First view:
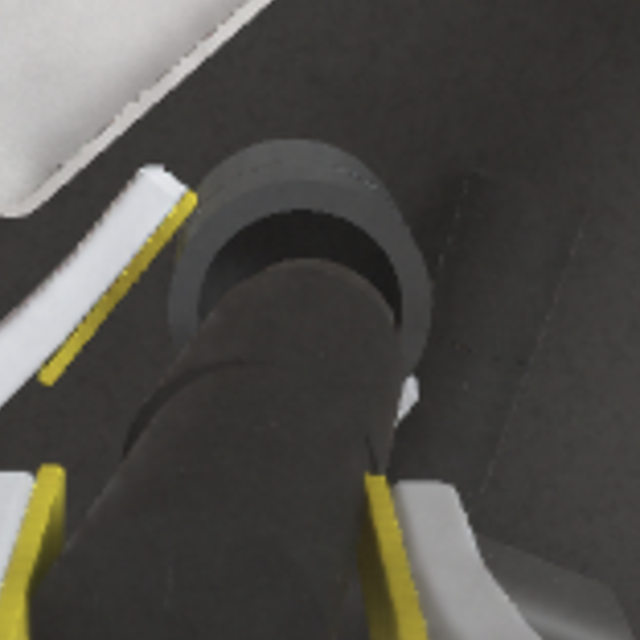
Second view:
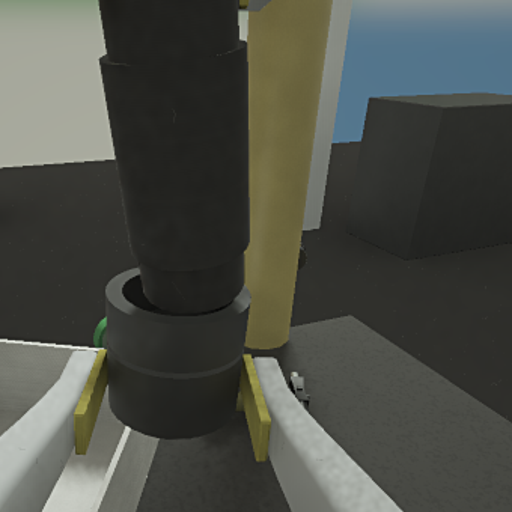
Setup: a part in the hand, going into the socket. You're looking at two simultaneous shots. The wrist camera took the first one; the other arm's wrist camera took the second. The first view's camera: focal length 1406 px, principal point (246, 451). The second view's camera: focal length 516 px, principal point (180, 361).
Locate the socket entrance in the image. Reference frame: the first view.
(300, 311)

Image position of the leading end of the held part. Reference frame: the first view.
(310, 345)

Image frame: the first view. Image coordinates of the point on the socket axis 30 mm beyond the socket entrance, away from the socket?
(312, 384)

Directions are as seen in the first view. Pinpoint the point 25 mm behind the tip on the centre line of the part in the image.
(282, 406)

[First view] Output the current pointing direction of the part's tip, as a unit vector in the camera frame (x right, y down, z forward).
[0.17, -0.36, 0.92]

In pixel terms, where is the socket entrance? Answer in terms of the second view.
(178, 290)

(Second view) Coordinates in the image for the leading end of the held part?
(193, 286)

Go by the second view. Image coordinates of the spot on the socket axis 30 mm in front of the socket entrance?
(185, 162)

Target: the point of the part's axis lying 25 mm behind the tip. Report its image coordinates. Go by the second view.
(184, 183)

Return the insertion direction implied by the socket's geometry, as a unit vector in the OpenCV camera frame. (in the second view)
[-0.05, 0.85, 0.53]

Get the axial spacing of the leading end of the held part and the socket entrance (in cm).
0.2

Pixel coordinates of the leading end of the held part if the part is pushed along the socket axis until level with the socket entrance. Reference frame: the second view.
(193, 295)

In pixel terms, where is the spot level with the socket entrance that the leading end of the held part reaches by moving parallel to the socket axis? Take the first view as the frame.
(309, 340)

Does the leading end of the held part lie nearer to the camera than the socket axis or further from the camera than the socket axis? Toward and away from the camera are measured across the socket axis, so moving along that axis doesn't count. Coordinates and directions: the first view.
Further

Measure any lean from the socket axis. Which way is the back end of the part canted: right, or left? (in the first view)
It's canted left.

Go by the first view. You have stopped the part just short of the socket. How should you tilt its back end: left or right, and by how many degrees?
Right, 10.3°

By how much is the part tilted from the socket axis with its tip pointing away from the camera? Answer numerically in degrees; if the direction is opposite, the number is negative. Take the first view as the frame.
2.2

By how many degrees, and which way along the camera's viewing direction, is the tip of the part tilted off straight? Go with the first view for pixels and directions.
2.2° away from the camera

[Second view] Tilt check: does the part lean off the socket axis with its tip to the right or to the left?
Right

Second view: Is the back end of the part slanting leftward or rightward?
It slants leftward.

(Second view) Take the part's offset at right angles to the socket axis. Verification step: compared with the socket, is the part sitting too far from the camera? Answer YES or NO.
NO

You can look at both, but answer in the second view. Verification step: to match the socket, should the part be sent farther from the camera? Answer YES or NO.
YES
